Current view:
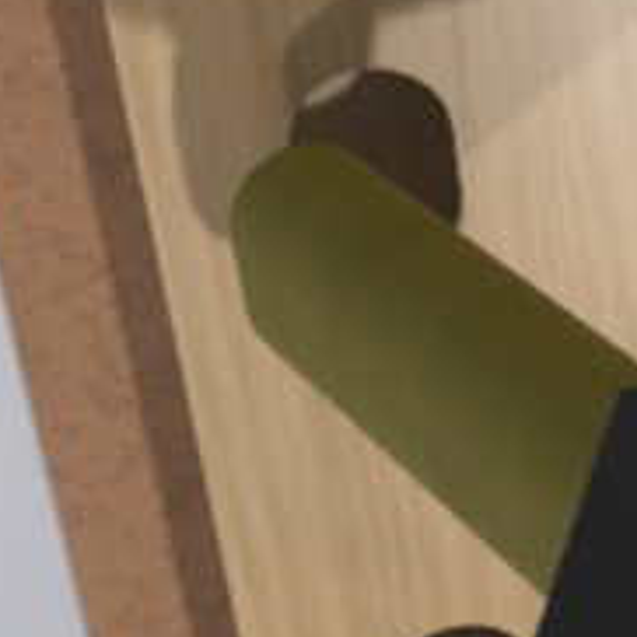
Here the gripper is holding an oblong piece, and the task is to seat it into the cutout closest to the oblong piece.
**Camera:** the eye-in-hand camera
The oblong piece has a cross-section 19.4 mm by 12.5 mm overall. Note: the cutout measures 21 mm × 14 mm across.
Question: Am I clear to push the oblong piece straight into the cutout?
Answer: Not yet. Swing the oblong piece's rear end 22° to the left and 2° away from the viewer, pivoting on its tip. Shift the oblong piece 6.6 mm to the right and 0.7 mm toward the viewer. Then guide it straight in.

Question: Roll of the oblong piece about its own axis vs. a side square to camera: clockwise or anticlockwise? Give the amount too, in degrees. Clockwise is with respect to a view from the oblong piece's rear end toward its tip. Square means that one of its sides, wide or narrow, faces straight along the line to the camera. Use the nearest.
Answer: 34° clockwise

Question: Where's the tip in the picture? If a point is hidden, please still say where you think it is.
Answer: [306, 246]

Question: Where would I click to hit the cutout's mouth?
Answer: [377, 176]

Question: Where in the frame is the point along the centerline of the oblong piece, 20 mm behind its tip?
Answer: [415, 335]

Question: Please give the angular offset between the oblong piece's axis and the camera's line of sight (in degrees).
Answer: 33

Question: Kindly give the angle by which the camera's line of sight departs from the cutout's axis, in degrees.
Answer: 27

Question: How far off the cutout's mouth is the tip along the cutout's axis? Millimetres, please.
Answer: 10.0 mm

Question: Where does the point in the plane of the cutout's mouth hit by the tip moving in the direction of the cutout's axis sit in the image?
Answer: [301, 193]
